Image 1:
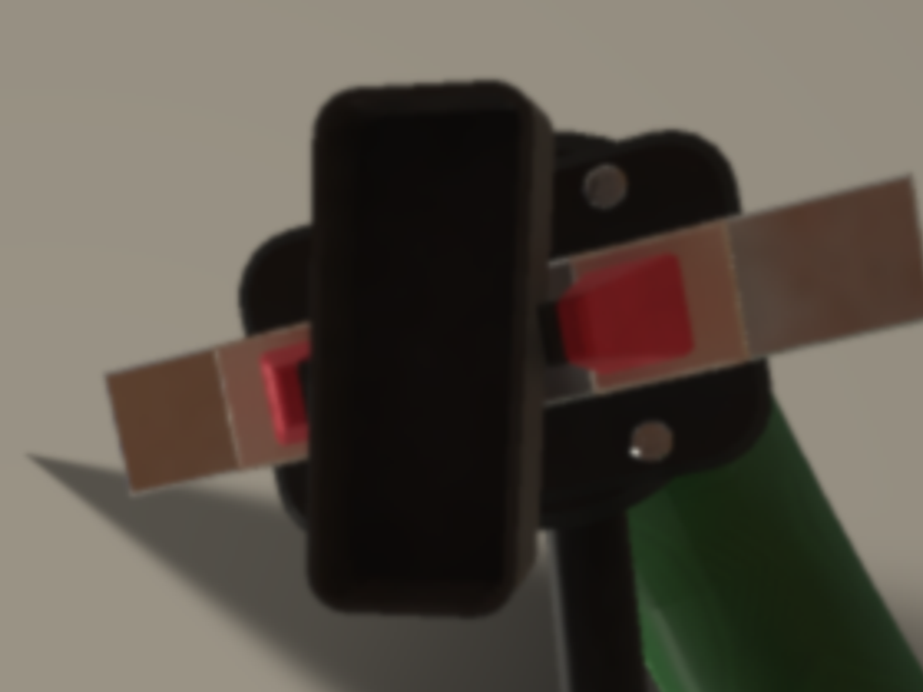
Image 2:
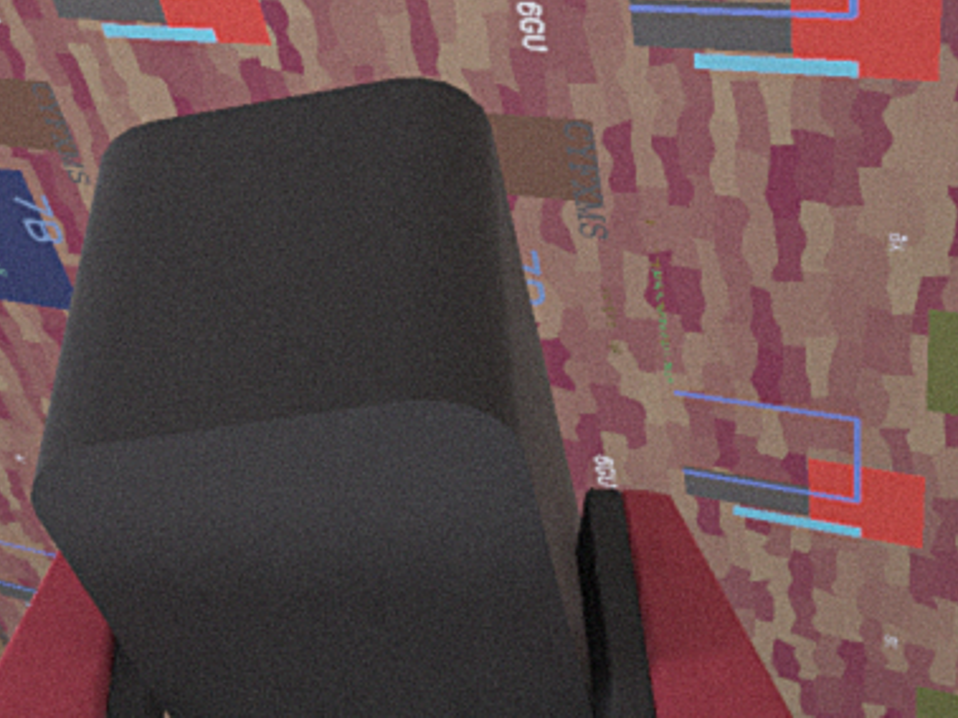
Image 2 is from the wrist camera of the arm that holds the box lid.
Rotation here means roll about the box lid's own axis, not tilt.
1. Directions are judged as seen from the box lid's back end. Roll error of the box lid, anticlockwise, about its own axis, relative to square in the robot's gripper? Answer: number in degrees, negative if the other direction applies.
+13
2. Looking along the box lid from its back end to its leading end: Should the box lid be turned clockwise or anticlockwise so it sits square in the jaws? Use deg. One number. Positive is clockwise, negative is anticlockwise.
+13
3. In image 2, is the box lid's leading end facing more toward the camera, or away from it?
away
